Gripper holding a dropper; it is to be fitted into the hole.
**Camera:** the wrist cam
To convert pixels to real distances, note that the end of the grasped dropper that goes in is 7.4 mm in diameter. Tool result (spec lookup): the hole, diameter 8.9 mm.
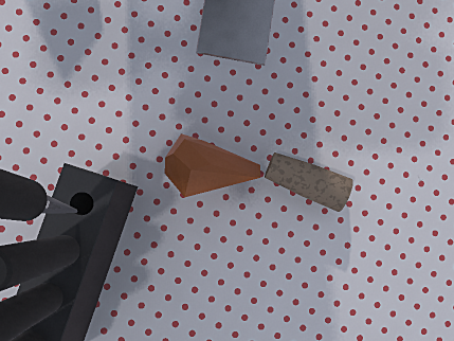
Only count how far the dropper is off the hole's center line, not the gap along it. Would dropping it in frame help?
No
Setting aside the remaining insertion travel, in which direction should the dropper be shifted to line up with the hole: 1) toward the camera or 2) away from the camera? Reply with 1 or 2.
1
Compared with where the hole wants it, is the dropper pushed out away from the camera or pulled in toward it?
Pushed out
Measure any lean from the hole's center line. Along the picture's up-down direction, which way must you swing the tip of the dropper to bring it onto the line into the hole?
Upward
